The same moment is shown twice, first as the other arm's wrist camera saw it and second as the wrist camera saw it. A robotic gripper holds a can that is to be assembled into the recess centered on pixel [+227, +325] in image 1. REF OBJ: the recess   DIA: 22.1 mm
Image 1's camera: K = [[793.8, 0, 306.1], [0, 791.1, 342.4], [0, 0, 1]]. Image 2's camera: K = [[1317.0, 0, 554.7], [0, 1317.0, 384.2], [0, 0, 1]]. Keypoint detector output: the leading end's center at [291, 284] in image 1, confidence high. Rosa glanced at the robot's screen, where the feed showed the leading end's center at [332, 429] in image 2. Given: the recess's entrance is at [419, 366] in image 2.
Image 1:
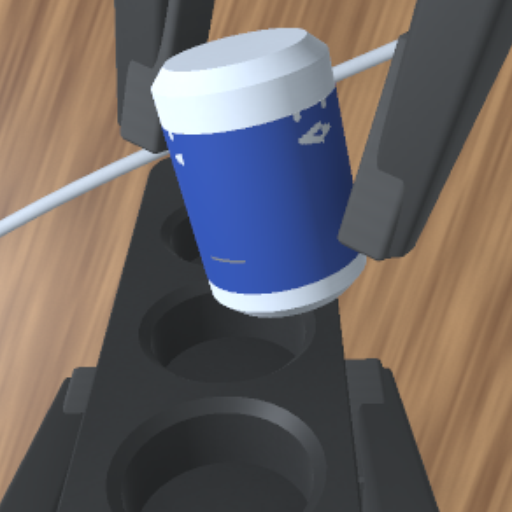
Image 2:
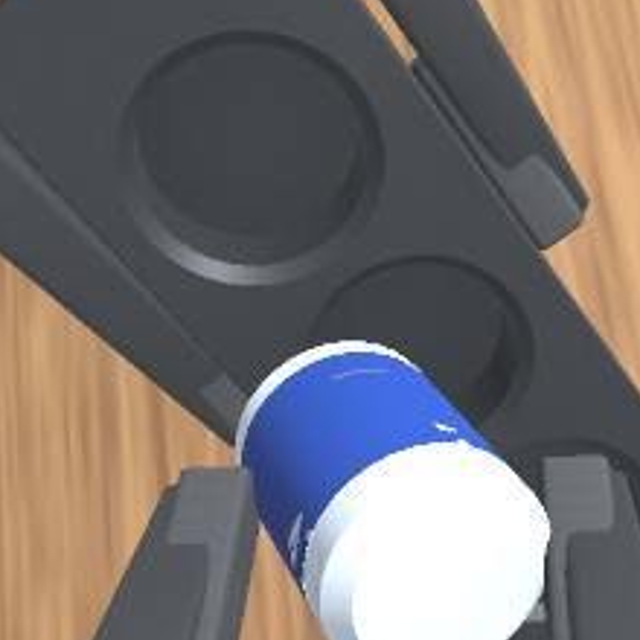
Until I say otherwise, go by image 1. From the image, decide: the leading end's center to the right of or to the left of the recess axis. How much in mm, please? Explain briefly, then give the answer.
Leading end at [291, 284], recess at [227, 325]
Gap along the axis ≈ 9.7 mm
Pushed straight in, it lands at [293, 342]
Its miss has a component of 64.5 px to the right
Scale that way ≈ 7.18 px/mm
Offset = 64.5 / 7.18 = 9.0 mm
So: right, 9.0 mm
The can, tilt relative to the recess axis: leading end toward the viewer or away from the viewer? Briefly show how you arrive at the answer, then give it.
If it were straight, the can would be seen about 56° from end-on
It's seen about 63° from end-on
Its back end leans 63 - 56 = 7° away from the viewer, so its leading end points toward the viewer
So: toward
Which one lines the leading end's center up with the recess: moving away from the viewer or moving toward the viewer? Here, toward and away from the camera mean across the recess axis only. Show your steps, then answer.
Image 1: leading end at [291, 284], recess at [227, 325]
Image 2: leading end at [332, 429], recess at [419, 366]
Let g be the gap along the axis, d the offset away from image 1's camera, and s the offset to the right in image 1
s ≈ 9.0 mm
In image 1 it looks 4.6 mm out along the axis: 0.8 g + 0.59 d - 0.03 s = 4.6
In image 2 it looks 3.0 mm out along the axis: 0.45 g + 0.84 d + 0.31 s = 3.0
Solving: g = 9.8 mm, d = -5.0 mm
So: away
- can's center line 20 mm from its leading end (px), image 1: [255, 136]
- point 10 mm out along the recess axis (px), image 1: [222, 265]
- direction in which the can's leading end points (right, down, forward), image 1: [0.20, 0.83, 0.52]
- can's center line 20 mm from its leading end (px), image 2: [405, 529]
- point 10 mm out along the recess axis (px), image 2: [435, 409]
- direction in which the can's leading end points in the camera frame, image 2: [-0.45, -0.40, 0.80]
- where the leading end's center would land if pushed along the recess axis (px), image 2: [323, 386]
